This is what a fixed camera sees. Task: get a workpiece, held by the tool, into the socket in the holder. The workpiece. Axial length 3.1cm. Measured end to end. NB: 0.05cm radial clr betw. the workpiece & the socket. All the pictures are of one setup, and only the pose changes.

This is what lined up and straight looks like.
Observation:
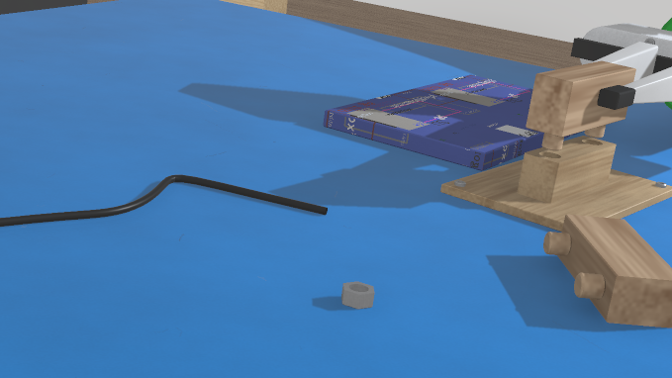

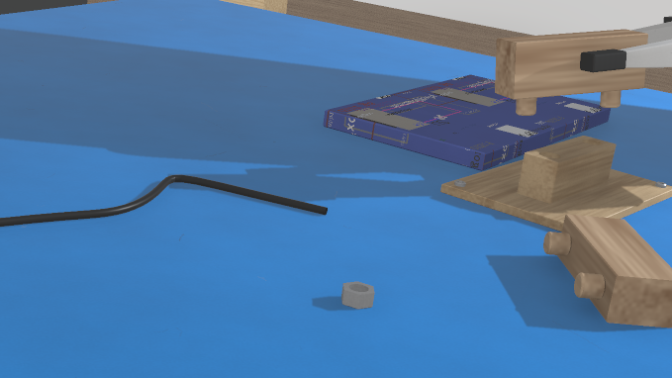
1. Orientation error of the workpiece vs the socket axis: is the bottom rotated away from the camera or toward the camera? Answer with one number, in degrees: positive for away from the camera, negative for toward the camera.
-0.8
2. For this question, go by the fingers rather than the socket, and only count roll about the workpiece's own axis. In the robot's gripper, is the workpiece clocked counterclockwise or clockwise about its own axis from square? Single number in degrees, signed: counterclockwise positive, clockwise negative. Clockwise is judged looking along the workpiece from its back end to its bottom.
-7.7
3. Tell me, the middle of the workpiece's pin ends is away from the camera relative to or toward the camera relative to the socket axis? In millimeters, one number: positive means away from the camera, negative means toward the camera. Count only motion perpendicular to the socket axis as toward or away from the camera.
-8
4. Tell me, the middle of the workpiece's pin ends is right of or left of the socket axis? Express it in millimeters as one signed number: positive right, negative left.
-5
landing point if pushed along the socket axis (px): (559, 150)
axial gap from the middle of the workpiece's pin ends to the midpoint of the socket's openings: 18 mm

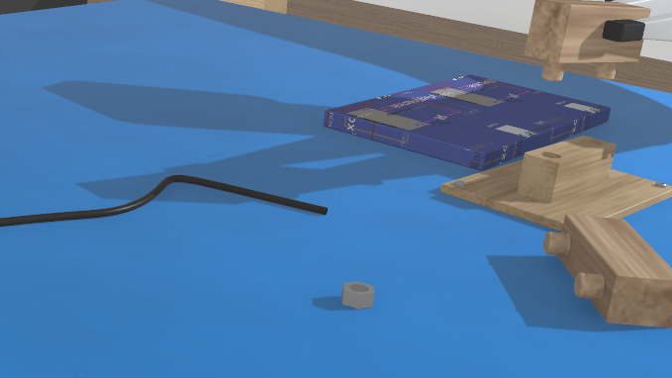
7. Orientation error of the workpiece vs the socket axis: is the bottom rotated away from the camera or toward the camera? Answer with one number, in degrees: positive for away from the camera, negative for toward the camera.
-2.9
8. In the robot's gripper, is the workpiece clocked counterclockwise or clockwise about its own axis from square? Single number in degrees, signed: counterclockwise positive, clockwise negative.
0.0
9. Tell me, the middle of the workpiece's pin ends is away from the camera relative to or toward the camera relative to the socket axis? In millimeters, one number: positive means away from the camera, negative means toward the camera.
-8
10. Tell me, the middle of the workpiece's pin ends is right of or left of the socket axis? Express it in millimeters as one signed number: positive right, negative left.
-3
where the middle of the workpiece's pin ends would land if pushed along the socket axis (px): (563, 151)
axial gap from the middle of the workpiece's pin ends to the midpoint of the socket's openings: 31 mm

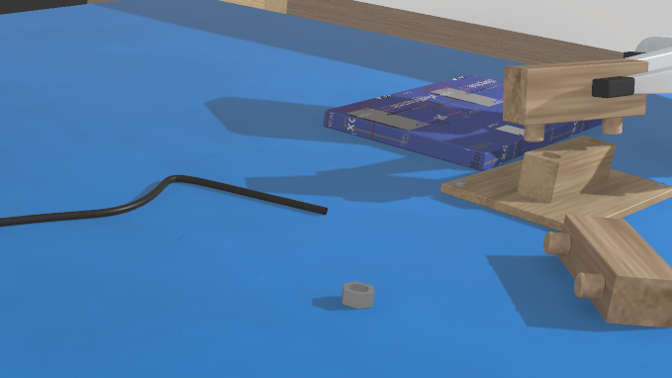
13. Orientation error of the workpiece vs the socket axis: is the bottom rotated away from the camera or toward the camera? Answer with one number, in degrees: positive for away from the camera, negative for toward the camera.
-3.9
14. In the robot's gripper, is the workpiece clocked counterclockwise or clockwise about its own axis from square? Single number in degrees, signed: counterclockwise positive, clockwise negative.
-13.1
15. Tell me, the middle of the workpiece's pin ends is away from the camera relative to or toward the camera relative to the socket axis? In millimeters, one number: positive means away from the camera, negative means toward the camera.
-3
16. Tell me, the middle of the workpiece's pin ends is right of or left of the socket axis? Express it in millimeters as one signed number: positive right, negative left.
0
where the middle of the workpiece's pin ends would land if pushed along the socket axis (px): (570, 150)
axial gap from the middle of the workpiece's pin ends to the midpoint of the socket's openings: 6 mm

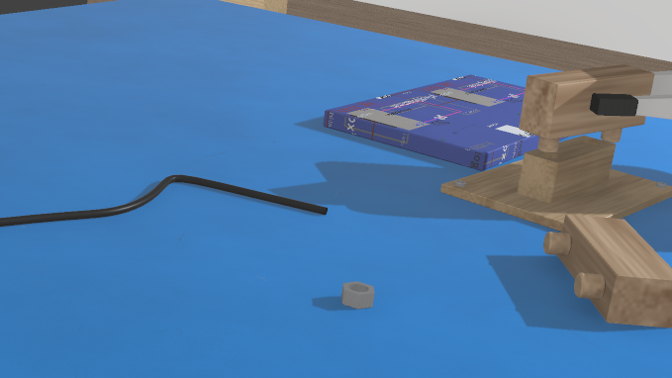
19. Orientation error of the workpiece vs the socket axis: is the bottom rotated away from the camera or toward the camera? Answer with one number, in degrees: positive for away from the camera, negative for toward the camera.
1.9
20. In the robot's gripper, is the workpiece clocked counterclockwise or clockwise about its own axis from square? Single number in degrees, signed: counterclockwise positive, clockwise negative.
26.3
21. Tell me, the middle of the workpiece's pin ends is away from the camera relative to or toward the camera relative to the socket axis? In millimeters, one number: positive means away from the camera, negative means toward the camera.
-3
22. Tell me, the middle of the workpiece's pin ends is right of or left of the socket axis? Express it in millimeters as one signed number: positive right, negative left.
3
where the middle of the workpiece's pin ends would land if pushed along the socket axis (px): (578, 151)
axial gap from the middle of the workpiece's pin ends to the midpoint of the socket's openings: 3 mm

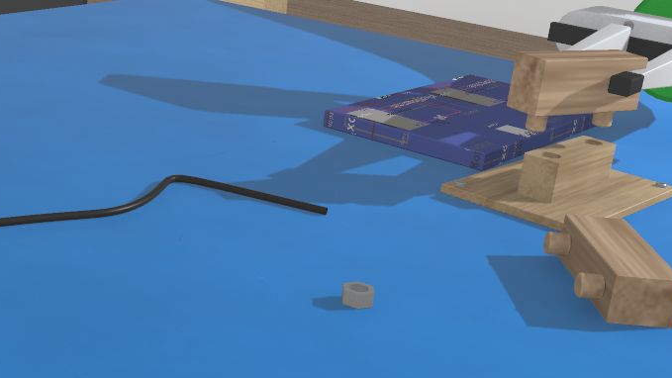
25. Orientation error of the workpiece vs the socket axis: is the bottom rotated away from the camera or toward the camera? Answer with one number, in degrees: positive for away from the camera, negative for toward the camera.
0.0
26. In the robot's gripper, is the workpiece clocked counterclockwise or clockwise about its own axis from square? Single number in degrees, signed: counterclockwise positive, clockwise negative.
-23.0
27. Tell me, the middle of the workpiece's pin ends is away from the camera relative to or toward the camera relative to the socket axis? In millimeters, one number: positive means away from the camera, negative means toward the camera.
-7
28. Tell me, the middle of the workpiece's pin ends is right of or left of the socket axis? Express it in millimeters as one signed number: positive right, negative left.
-3
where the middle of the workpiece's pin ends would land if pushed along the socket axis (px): (563, 150)
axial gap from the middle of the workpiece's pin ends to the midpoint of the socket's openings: 10 mm

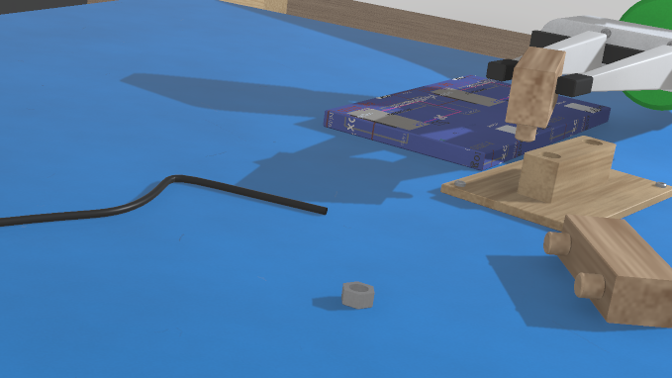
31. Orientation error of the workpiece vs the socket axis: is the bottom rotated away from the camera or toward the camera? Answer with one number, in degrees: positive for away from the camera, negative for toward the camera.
-0.7
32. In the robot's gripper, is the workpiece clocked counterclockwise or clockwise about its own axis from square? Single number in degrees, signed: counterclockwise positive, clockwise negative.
23.0
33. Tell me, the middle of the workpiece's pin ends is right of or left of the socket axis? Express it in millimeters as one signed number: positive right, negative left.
-19
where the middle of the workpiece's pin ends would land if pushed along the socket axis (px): (526, 141)
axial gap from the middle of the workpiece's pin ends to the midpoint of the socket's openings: 5 mm

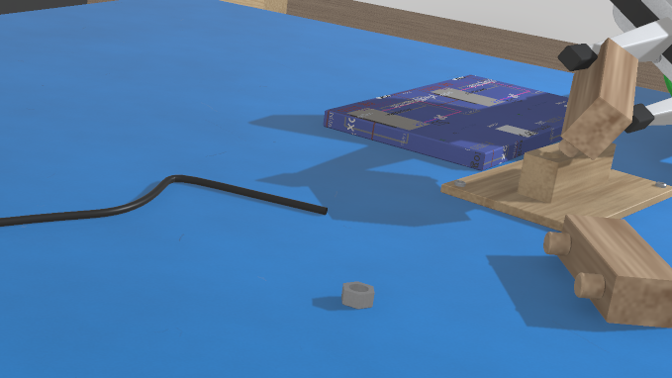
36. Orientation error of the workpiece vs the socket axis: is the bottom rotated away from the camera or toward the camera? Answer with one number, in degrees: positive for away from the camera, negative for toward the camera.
13.7
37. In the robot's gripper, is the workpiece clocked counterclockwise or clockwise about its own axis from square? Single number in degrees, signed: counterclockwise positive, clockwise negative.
28.2
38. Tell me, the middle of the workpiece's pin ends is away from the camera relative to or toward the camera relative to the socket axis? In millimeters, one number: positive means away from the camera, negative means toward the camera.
-6
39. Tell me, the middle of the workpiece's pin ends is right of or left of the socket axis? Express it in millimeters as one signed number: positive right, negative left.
-2
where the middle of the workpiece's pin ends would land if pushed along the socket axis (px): (565, 150)
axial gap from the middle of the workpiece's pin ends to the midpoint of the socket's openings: 9 mm
